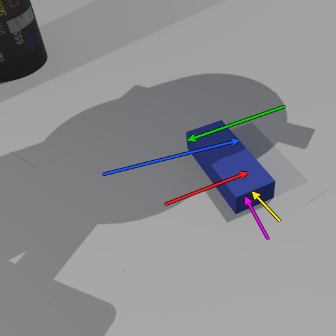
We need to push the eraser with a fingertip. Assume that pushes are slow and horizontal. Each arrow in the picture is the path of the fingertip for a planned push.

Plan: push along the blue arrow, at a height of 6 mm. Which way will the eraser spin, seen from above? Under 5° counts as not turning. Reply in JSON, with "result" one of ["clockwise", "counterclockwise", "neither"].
{"result": "clockwise"}
